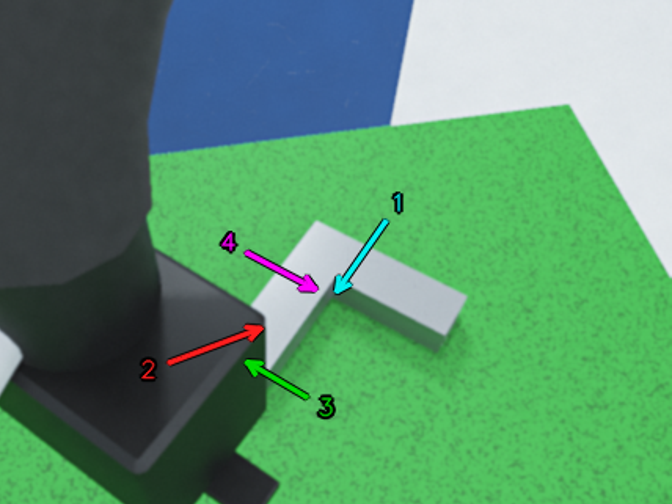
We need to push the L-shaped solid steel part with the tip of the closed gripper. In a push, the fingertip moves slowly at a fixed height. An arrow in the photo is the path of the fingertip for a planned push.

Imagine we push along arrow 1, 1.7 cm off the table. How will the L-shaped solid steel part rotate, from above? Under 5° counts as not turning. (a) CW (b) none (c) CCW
b
